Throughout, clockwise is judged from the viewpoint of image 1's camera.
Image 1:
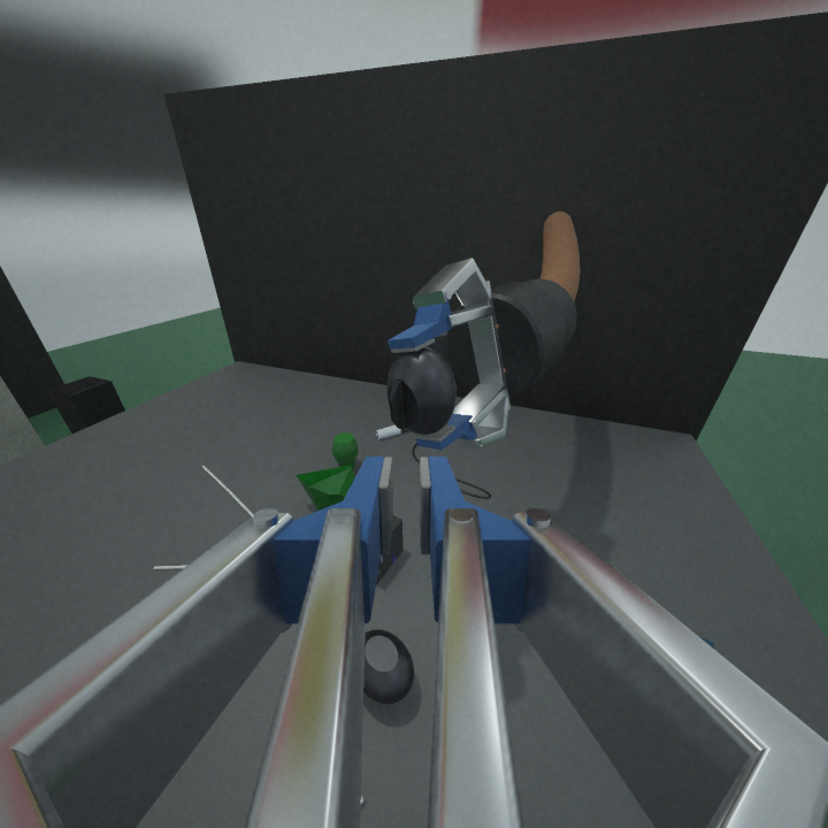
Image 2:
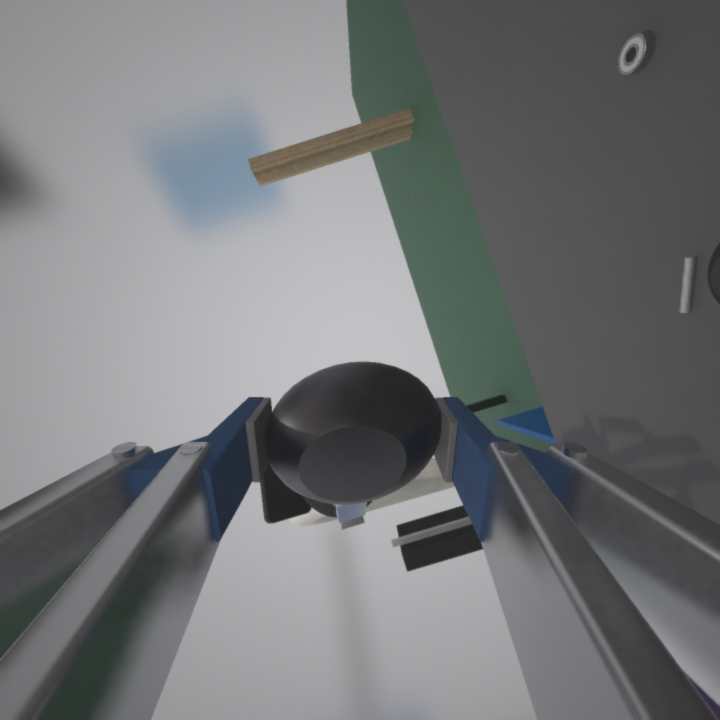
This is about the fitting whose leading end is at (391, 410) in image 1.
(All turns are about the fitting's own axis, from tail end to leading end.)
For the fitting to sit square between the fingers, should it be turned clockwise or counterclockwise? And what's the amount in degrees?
counterclockwise, 15°
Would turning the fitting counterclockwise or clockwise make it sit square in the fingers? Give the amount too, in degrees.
counterclockwise, 15°
